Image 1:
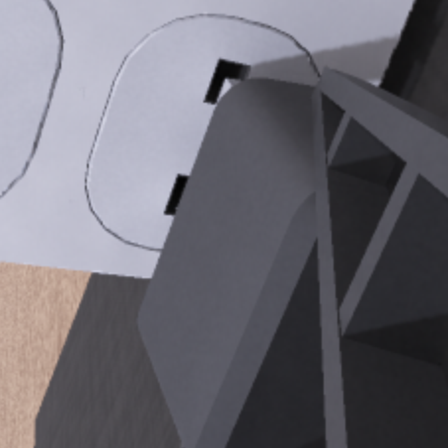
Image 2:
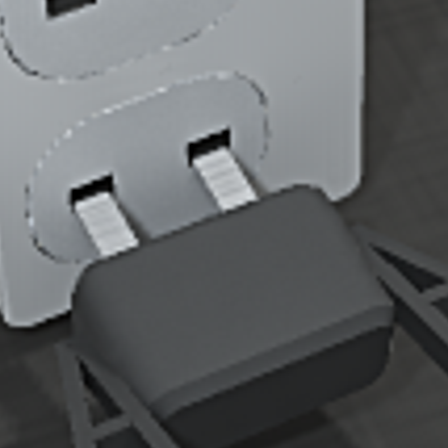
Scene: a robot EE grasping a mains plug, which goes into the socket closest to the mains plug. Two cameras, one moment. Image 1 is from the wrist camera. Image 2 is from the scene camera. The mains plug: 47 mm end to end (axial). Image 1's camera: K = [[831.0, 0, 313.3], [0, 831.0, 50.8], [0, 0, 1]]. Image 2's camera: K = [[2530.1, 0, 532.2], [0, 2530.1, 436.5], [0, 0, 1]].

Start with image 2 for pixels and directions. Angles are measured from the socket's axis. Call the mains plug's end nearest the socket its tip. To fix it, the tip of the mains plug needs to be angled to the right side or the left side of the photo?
It needs to be angled to the left side.
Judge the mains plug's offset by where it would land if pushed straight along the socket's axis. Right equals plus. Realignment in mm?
1.1 mm
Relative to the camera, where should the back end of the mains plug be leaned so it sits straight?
Toward the camera
